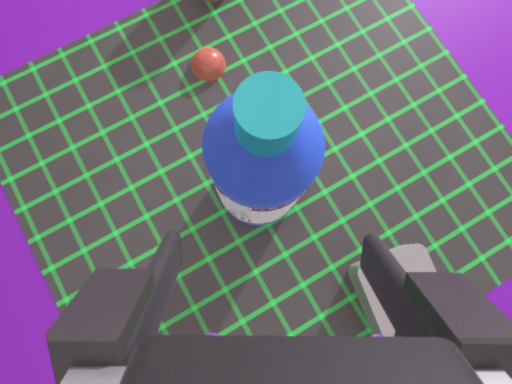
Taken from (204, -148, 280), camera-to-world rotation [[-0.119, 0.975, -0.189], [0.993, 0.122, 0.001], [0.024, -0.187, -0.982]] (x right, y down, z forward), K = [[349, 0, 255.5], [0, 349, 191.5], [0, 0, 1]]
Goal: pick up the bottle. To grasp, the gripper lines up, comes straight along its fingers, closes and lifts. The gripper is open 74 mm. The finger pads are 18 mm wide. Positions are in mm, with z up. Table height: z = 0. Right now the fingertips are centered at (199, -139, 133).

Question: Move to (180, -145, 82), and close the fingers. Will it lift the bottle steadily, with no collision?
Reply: No.
